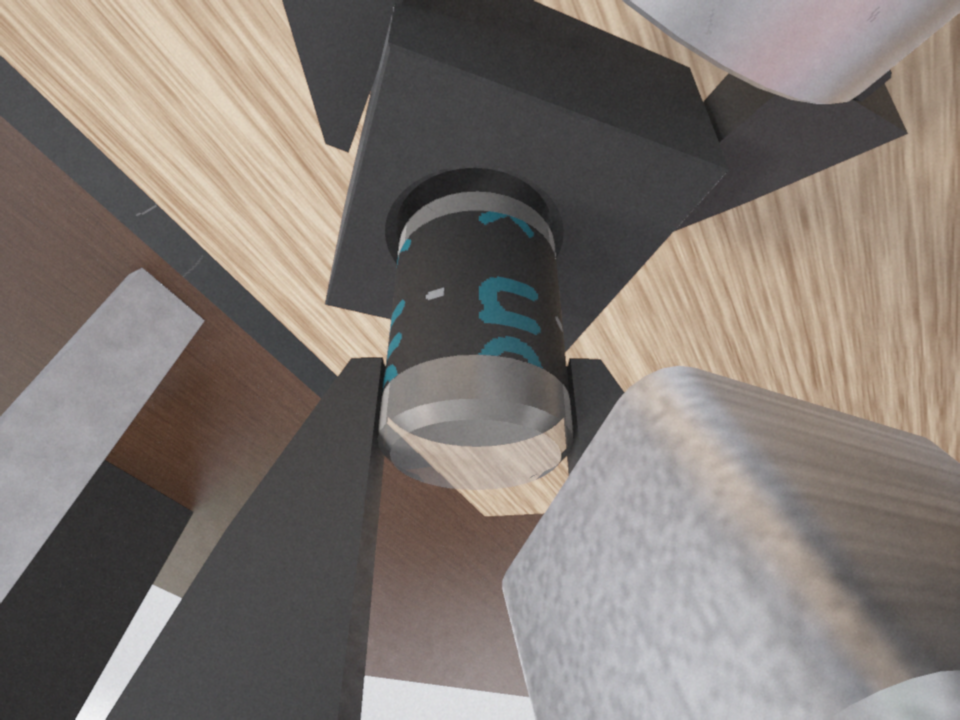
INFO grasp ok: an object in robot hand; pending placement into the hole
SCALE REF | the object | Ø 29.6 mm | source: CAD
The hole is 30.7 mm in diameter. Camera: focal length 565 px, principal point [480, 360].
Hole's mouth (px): [474, 240]
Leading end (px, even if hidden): [477, 245]
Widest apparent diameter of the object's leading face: 132 px
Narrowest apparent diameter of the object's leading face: 95 px
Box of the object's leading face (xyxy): [411, 193, 542, 289]
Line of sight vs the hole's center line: 44°
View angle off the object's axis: 45°
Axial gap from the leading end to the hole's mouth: 1.6 mm
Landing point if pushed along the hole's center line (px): [477, 240]

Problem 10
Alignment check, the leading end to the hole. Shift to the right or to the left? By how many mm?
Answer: 0.5 mm left
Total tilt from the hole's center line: 0°
